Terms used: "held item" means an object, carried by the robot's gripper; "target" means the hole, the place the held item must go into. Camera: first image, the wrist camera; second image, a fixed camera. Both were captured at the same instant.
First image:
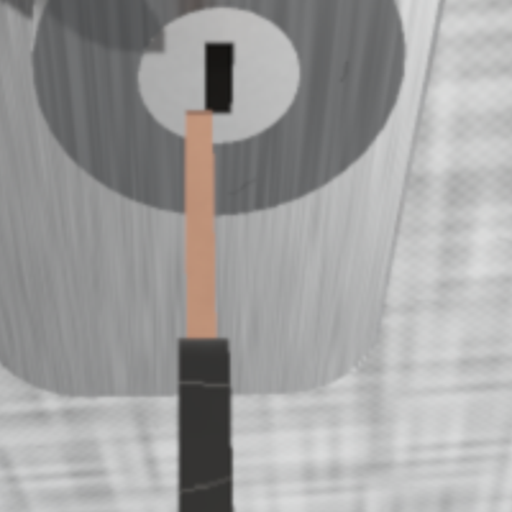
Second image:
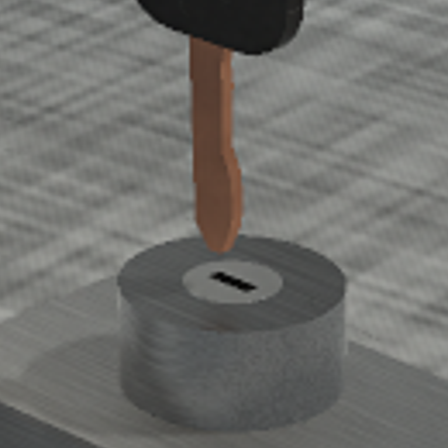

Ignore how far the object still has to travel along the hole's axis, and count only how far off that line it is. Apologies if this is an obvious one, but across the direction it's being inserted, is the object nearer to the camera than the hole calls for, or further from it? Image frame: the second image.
nearer

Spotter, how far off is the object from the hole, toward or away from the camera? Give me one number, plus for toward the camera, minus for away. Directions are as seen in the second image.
+0.9 mm
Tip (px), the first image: (198, 121)
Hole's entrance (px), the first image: (218, 78)
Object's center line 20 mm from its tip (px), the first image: (200, 334)
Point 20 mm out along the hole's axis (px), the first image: (227, 287)
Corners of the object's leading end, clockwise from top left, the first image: (185, 110), (211, 110), (211, 131), (185, 131)
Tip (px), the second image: (220, 249)
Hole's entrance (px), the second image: (232, 282)
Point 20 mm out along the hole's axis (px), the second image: (232, 132)
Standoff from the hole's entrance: 4.9 mm
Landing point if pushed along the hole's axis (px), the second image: (220, 284)
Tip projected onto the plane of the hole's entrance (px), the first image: (196, 73)

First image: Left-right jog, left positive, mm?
-1.7 mm
